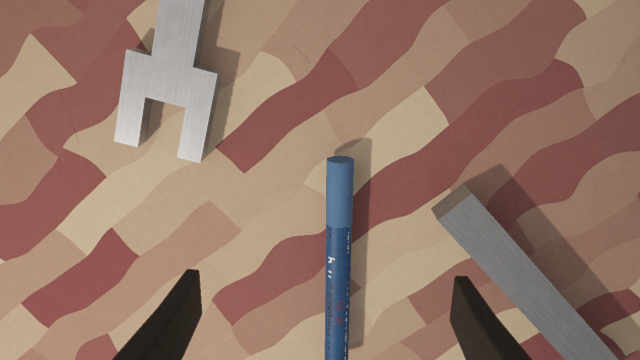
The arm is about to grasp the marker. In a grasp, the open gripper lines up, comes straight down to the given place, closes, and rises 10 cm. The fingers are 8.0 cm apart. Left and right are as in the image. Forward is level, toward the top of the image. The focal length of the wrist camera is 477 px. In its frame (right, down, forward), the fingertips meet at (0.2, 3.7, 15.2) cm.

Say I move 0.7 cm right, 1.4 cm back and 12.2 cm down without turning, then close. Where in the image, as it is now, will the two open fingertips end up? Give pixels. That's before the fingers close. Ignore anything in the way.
(270, 199) and (410, 202)

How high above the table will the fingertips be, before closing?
2.1 cm

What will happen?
The fingers miss it, and close on air.

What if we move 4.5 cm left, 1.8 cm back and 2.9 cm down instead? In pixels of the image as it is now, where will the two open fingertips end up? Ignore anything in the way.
(109, 291) and (313, 296)

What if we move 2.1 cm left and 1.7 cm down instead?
(154, 267) and (380, 272)
